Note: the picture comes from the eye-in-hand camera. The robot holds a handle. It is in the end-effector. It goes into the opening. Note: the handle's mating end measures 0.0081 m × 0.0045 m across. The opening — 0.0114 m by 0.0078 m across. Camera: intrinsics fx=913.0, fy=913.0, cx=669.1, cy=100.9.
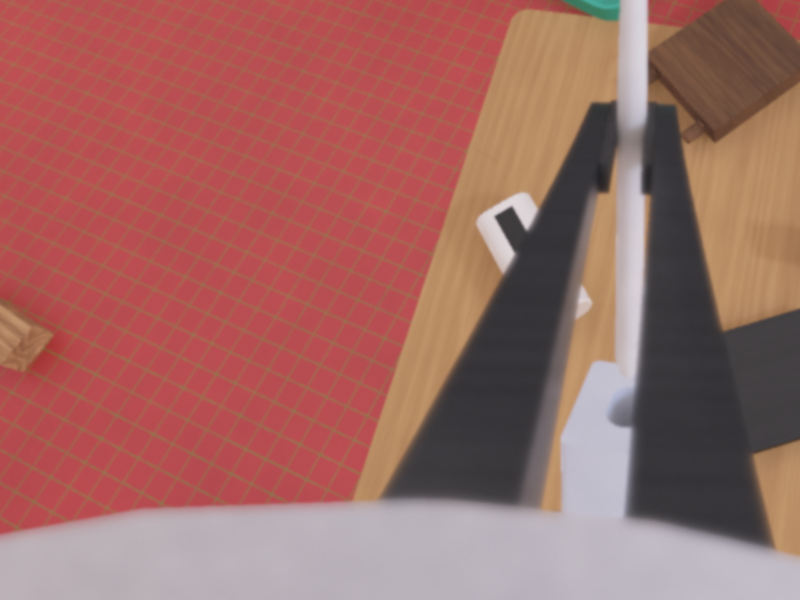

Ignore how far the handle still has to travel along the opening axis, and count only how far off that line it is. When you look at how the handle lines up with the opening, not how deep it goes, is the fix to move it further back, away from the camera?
Yes
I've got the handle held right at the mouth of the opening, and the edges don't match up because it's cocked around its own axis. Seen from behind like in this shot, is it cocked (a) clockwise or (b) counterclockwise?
b
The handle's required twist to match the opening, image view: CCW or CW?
CW
